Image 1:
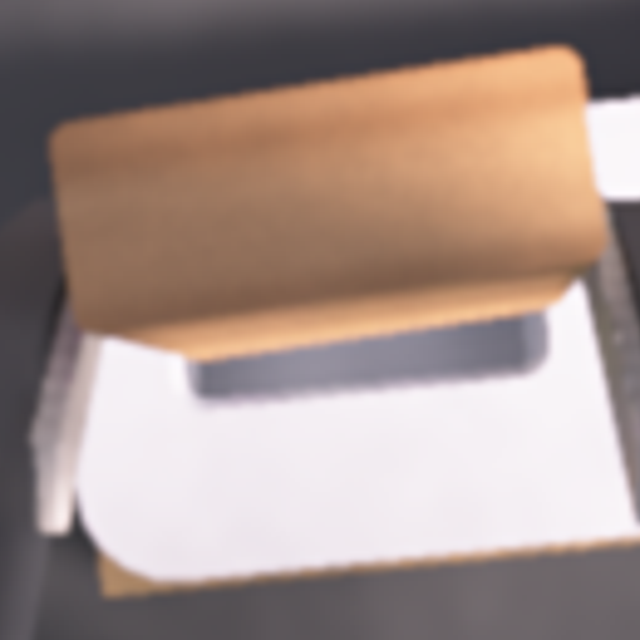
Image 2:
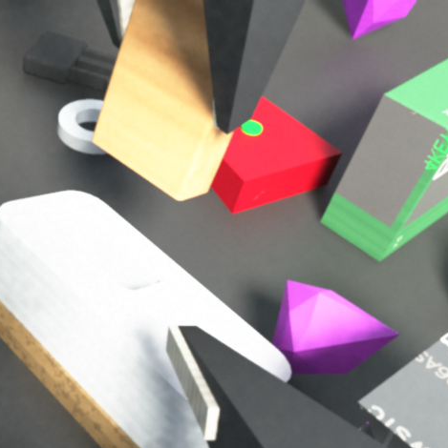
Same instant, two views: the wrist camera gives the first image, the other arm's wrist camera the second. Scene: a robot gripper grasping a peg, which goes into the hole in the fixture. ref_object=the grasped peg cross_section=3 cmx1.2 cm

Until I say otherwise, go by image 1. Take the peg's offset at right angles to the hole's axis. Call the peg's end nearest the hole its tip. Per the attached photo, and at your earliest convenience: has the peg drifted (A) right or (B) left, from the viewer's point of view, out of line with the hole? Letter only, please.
A
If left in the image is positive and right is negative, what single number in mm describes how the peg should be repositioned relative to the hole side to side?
+0.8 mm
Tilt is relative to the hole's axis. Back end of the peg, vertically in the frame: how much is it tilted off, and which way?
2.3°, down
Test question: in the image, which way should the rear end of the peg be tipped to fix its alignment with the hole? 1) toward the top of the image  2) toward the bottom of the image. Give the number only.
1
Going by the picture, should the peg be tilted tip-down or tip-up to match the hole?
tip-down
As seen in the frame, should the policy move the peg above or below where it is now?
Below
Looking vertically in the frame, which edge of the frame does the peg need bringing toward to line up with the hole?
The bottom edge
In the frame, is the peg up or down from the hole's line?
It's up from the line in the frame.
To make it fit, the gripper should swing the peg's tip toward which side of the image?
Left
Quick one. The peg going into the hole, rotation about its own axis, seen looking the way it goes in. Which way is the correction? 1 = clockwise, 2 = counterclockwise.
1
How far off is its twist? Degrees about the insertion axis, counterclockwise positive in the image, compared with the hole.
+2.6
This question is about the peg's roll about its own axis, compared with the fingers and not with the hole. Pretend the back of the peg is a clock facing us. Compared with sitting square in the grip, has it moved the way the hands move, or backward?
It has moved backward, 7.9°.
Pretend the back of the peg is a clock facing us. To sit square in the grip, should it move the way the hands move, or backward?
It should move the way the hands move, 7.9°.
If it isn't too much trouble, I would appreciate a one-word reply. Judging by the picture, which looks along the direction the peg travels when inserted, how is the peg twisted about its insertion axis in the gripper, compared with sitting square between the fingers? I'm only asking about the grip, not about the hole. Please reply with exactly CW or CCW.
CCW
